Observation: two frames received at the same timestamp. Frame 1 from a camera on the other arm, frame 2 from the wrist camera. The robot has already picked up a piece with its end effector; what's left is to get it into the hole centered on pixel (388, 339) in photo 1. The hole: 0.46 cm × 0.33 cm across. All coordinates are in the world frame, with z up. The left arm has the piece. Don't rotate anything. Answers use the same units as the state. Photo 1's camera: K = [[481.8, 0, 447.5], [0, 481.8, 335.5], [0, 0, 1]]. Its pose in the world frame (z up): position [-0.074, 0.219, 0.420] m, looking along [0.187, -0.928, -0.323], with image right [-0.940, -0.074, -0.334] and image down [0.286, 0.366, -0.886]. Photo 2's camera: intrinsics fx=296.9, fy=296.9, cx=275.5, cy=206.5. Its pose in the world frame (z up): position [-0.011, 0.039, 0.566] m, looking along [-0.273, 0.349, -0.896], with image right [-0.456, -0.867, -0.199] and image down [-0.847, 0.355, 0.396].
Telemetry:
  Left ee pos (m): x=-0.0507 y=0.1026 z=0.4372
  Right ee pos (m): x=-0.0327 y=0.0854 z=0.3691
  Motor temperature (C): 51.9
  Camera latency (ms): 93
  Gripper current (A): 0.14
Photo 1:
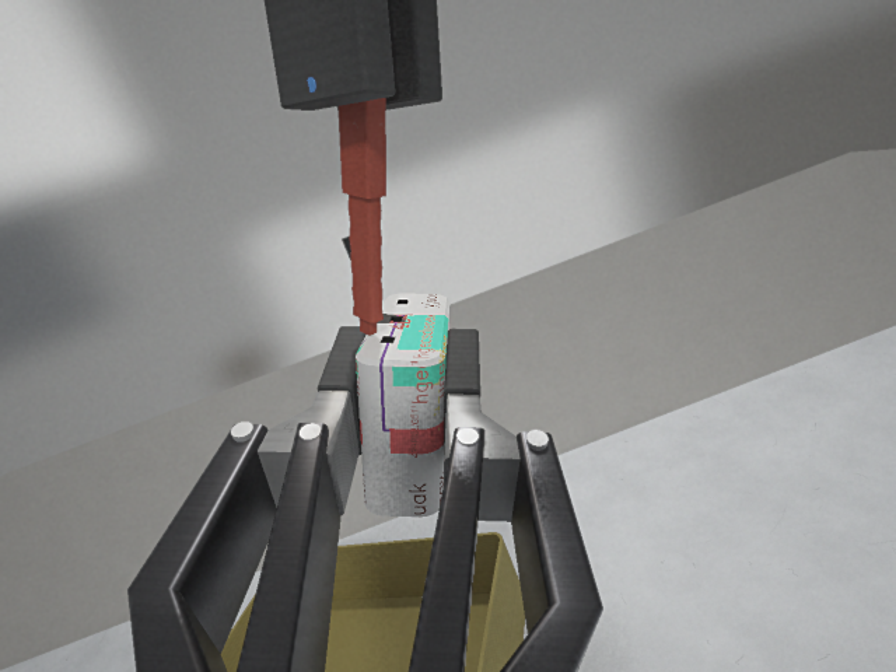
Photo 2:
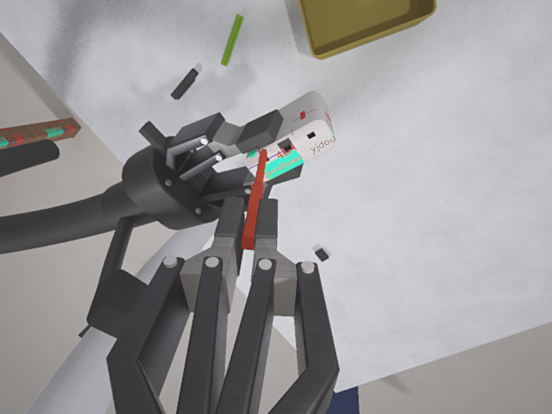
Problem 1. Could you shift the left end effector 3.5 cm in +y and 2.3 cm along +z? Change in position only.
x=0.0000 y=0.0350 z=0.0230
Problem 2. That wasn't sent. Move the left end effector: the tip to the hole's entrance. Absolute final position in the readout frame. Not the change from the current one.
x=-0.0560 y=0.1055 z=0.4344
